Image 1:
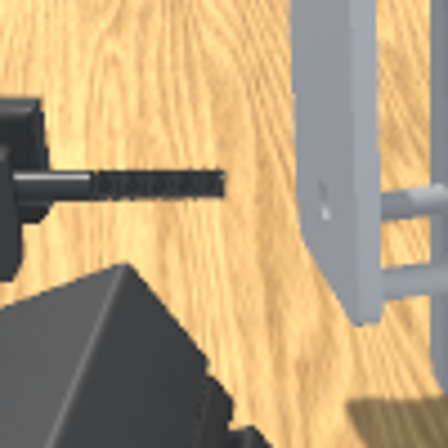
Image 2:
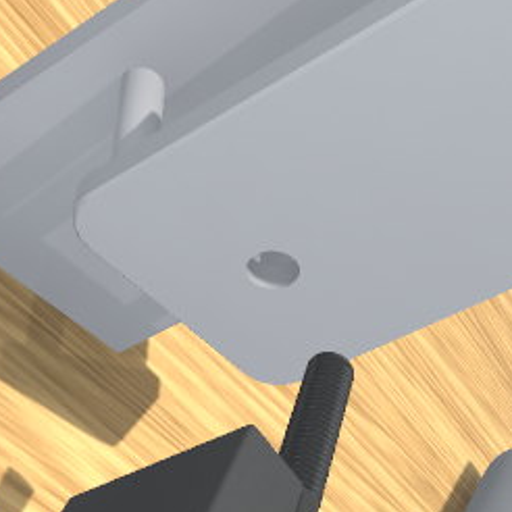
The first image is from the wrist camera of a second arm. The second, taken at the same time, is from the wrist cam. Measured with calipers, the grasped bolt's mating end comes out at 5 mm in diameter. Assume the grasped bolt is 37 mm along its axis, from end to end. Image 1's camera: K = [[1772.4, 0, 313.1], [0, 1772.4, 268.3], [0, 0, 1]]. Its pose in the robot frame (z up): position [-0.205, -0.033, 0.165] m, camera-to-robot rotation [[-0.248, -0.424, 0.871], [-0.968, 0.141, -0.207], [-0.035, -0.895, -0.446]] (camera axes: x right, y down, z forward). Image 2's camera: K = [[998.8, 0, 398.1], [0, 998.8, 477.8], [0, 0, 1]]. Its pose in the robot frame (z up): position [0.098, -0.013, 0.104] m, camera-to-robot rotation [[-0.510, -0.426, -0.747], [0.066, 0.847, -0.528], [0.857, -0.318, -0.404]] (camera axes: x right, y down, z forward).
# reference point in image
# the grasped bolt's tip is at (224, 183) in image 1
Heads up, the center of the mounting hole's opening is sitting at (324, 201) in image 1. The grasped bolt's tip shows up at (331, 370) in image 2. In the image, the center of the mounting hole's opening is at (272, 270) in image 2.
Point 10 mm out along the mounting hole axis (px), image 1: (259, 209)
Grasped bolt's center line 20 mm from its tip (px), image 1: (91, 185)
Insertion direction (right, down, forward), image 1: [0.97, -0.14, 0.21]
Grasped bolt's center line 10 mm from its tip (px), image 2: (312, 432)
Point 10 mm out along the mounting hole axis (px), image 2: (272, 340)
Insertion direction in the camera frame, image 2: [-0.07, -0.85, 0.53]
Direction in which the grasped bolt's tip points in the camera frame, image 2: [0.12, -0.67, 0.74]
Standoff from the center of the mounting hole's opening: 15.5 mm
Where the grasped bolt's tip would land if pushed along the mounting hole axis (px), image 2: (326, 259)
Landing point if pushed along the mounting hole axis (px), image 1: (326, 170)
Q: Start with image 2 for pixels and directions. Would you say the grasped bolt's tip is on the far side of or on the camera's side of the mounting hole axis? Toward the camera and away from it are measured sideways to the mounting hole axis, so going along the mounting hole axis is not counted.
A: Camera's side
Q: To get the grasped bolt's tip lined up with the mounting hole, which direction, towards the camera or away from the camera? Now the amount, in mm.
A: 1.8 mm away
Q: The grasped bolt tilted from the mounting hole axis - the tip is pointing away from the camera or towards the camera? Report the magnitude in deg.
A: 15 deg away
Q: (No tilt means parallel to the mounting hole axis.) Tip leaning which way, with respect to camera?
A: Away from the camera.
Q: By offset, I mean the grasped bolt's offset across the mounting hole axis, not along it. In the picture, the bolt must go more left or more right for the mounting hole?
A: More left
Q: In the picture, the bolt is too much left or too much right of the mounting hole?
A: Too much right
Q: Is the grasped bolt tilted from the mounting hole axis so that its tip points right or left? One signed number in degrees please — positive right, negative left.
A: +12
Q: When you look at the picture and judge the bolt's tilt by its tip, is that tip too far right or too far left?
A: The tip is too far right.
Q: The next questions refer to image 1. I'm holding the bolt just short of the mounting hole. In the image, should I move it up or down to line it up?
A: down
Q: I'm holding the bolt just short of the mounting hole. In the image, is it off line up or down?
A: up
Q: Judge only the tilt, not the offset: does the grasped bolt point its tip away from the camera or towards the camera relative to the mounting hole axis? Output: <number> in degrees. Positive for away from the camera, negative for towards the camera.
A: -18
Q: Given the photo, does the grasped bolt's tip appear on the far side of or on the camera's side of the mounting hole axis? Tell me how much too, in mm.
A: 4.2 mm to the camera's side
